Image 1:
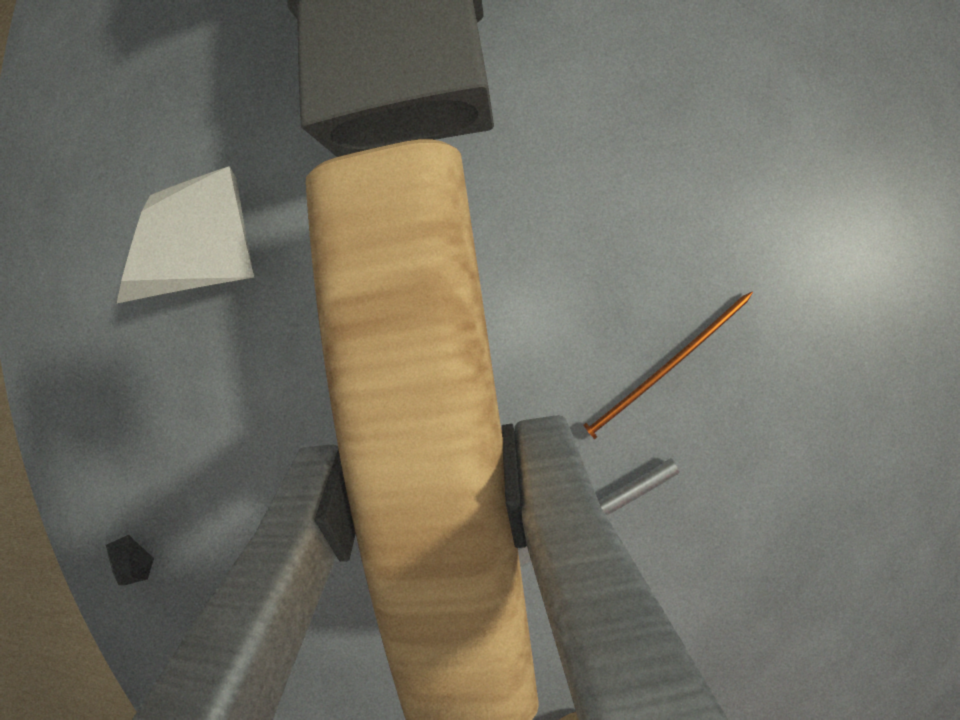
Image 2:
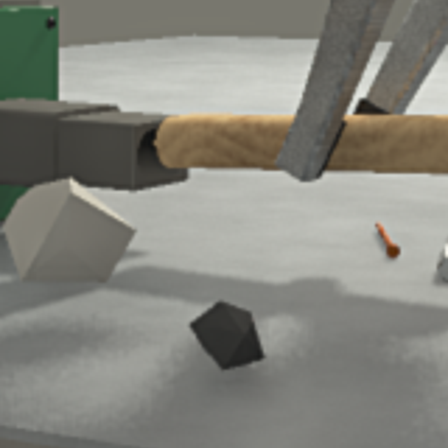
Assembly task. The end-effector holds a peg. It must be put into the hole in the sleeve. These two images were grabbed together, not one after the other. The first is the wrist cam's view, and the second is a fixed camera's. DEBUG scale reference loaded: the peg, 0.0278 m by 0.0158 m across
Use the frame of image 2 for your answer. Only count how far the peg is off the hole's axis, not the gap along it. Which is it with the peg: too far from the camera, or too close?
Too close to the camera, 4 mm.
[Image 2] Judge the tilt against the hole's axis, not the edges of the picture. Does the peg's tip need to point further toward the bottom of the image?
No
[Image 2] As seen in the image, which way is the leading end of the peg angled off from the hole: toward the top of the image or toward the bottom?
bottom
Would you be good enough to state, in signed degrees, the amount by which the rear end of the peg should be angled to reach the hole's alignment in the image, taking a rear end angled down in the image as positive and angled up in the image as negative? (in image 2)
+3°
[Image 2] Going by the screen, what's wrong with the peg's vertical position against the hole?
It's high
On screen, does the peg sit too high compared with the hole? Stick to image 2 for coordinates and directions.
Yes
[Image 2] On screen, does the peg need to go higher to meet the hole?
No
